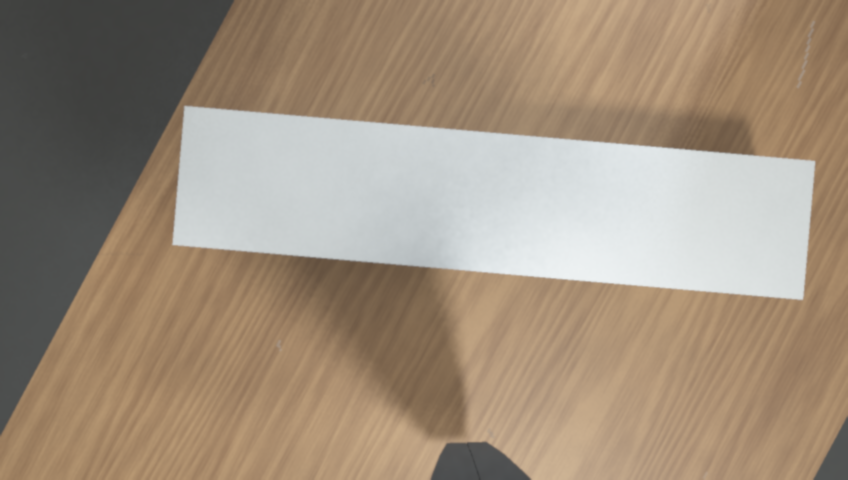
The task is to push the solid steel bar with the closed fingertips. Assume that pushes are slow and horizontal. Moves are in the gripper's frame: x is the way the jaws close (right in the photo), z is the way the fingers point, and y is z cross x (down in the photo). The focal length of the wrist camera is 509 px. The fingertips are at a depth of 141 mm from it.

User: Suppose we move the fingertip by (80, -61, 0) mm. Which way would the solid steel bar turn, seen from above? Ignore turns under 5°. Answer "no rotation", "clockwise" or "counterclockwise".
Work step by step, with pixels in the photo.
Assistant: The push goes from (466, 465) to (748, 236).
In the photo, it goes mostly right.
The center of mass is at (488, 205).
The push's line passes below the center of mass.
Pushing right, below the center of mass, turns it counterclockwise.
Answer: counterclockwise

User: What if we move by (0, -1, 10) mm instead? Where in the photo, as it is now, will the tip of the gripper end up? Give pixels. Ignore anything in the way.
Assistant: (463, 448)

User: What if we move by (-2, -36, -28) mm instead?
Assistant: (464, 361)

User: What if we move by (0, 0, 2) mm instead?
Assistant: (466, 462)
